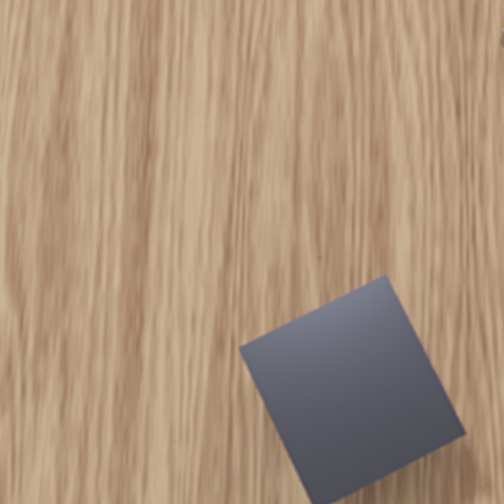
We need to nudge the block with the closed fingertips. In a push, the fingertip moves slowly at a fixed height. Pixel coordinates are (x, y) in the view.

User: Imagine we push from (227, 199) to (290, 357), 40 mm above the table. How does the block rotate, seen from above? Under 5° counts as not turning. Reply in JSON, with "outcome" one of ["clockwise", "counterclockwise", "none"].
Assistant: {"outcome": "counterclockwise"}

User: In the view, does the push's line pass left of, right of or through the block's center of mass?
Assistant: Left of it

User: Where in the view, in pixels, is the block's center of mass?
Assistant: (357, 389)

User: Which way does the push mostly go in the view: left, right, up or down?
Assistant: down
